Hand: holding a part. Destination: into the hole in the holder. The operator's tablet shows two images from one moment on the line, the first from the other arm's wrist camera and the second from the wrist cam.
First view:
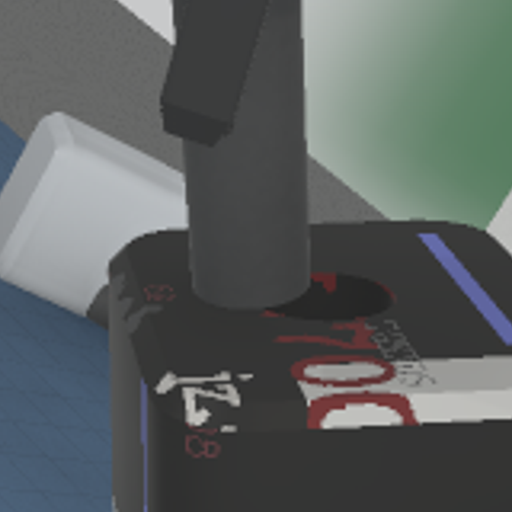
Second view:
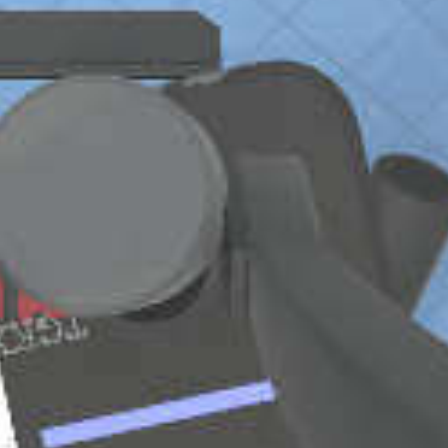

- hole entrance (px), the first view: (323, 296)
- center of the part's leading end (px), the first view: (251, 282)
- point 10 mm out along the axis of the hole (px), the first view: (328, 147)
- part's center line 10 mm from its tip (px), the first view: (244, 139)
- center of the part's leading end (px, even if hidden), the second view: (152, 206)
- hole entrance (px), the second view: (150, 272)
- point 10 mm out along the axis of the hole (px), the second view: (153, 282)
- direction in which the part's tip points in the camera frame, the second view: [0.16, 0.03, 0.99]
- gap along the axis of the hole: 0.7 mm
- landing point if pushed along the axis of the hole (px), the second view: (152, 206)
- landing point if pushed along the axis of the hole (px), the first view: (251, 292)
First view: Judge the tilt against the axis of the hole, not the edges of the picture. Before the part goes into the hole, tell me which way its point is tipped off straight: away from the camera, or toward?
Away
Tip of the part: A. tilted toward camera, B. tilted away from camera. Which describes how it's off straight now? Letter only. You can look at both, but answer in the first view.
B
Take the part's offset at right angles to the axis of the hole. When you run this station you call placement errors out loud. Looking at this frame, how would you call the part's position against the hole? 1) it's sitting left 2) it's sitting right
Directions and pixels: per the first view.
1
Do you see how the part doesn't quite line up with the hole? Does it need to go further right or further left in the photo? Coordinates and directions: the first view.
It needs to go further right.
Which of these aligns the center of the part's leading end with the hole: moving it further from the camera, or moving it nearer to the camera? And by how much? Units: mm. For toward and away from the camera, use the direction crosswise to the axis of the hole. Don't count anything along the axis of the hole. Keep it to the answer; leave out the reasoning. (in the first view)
0.3 mm nearer
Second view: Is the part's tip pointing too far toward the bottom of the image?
Yes
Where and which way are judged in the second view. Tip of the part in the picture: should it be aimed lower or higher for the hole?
higher
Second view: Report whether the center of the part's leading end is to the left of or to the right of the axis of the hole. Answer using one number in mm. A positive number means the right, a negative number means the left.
+0.1
